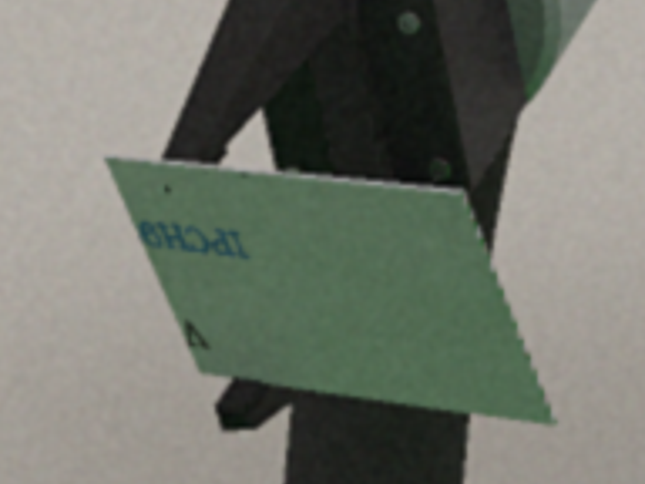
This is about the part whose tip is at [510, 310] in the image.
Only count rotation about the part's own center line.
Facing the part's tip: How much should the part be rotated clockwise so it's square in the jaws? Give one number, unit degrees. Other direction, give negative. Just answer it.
+14

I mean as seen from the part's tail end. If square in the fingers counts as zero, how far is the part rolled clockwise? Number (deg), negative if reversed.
+14

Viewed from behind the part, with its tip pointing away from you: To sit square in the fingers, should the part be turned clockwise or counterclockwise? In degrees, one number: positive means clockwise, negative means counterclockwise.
-14

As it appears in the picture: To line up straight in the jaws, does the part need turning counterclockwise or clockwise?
Clockwise

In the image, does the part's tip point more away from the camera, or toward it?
Toward
